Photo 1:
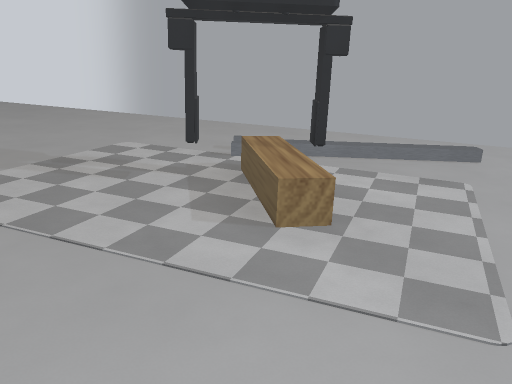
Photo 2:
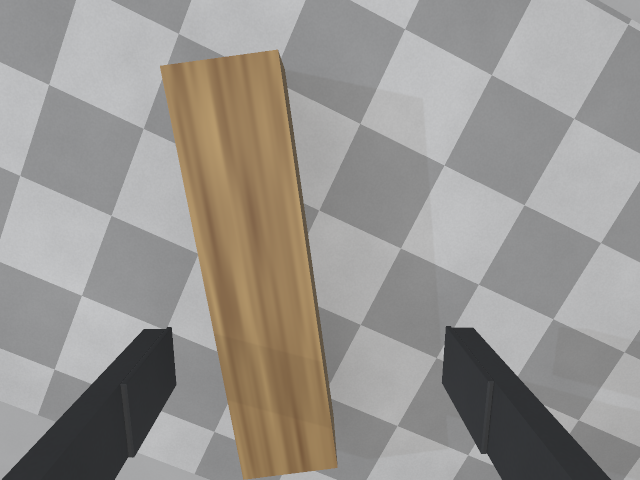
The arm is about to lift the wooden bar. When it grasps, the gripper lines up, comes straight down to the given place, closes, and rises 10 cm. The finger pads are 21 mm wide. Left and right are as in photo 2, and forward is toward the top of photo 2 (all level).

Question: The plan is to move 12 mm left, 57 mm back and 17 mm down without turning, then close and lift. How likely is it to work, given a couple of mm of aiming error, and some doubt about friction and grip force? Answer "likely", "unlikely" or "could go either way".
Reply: could go either way
